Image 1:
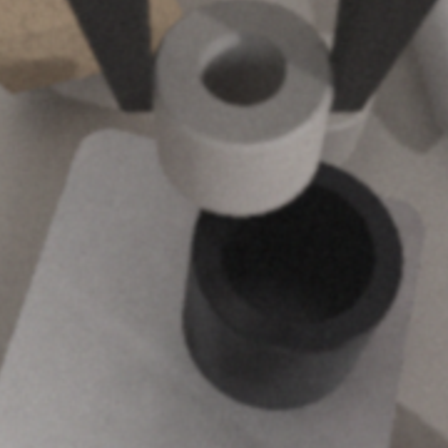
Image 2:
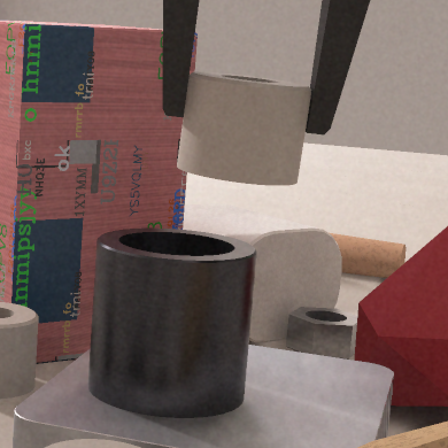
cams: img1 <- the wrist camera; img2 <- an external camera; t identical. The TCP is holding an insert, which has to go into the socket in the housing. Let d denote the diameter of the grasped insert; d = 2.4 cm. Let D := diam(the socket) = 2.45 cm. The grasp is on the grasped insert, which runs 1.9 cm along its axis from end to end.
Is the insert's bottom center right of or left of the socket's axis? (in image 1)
left

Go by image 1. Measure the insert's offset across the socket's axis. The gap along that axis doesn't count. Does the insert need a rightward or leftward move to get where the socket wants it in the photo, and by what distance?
Rightward, 12.9 mm

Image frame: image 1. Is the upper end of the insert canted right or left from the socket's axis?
left

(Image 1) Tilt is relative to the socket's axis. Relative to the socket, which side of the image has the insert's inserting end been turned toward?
Right

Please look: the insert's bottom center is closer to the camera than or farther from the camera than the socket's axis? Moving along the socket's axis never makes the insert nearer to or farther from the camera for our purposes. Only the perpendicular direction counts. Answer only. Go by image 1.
farther

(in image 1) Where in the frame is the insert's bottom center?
(238,141)

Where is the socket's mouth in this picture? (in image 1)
(298,249)

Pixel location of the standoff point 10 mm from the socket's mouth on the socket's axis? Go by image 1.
(307,222)

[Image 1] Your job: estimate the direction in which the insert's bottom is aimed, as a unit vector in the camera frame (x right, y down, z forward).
[0.00, 0.45, 0.89]

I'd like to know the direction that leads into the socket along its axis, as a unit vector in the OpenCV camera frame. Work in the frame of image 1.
[-0.06, 0.44, 0.89]

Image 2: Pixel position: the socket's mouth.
(176,243)

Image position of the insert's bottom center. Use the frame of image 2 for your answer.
(236,173)

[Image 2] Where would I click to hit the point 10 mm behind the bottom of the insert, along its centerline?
(243,124)

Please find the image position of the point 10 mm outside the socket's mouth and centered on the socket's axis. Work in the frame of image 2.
(180,196)

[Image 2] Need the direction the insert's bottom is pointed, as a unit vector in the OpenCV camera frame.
[-0.11, 0.97, 0.20]

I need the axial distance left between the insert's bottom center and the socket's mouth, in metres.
0.0169

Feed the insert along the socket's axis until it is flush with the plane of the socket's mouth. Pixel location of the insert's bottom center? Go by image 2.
(229,256)

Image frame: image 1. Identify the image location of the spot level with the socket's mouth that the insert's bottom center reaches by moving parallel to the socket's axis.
(228,193)

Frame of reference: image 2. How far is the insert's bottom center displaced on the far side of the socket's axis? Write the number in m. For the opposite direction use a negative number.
-0.0093

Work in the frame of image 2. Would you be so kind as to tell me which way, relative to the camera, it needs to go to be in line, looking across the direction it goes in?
Away from the camera
